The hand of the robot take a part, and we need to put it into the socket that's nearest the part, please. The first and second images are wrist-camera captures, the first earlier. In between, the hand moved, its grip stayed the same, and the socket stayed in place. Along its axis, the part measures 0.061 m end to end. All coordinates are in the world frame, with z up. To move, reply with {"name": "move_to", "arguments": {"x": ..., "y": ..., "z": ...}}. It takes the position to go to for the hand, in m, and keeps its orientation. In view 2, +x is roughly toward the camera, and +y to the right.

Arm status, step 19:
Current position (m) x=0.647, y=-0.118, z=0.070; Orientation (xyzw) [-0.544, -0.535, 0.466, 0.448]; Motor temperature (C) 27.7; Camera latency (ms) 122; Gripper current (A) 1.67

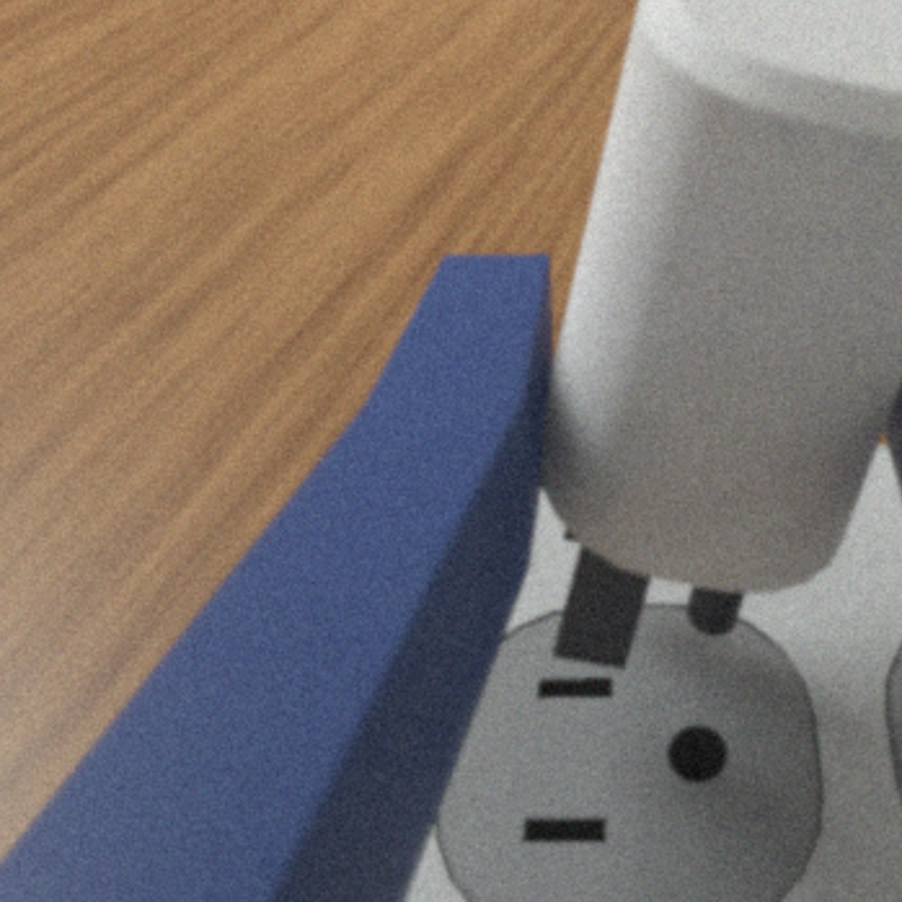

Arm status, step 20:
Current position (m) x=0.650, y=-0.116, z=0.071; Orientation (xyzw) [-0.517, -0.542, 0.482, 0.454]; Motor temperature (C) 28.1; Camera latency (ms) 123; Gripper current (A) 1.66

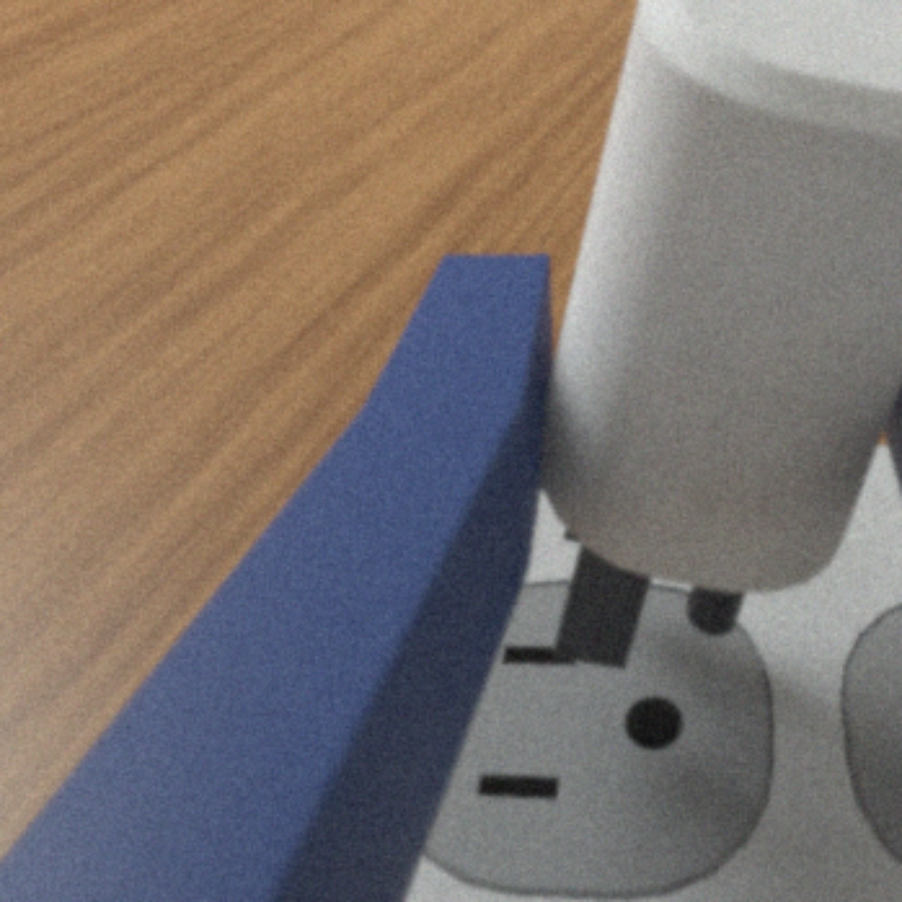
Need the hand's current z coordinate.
0.071 m
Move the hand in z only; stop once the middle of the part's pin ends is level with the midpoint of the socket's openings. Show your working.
Now at x=0.650, y=-0.116, z=0.071
Move by x=0.000, y=0.000, z=-0.006
x: 0.650 + 0.000 = 0.650
y: -0.116 + 0.000 = -0.116
z: 0.071 - 0.006 = 0.065
So: {"name": "move_to", "arguments": {"x": 0.650, "y": -0.116, "z": 0.065}}
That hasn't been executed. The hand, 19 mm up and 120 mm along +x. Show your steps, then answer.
Now at x=0.650, y=-0.116, z=0.071
Move by x=0.120, y=0.000, z=0.019
x: 0.650 + 0.120 = 0.770
y: -0.116 + 0.000 = -0.116
z: 0.071 + 0.019 = 0.090
So: {"name": "move_to", "arguments": {"x": 0.770, "y": -0.116, "z": 0.090}}
